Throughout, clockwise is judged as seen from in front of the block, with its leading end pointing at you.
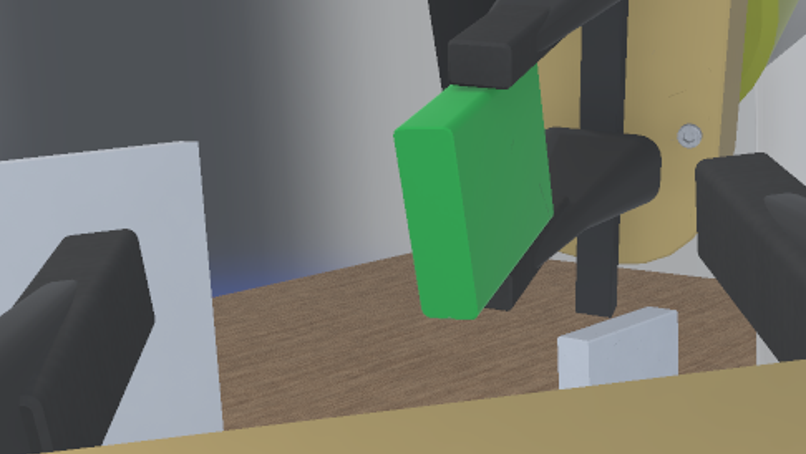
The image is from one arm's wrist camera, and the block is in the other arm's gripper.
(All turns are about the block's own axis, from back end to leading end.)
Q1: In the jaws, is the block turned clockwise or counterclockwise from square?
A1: counterclockwise
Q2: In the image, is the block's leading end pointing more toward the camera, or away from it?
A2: toward
